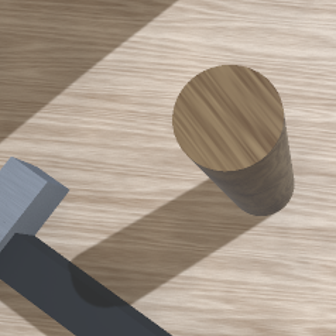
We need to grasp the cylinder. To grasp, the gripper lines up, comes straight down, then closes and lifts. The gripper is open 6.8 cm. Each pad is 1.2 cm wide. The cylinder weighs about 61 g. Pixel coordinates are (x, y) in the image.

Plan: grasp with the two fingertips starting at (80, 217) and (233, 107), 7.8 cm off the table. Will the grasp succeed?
No.
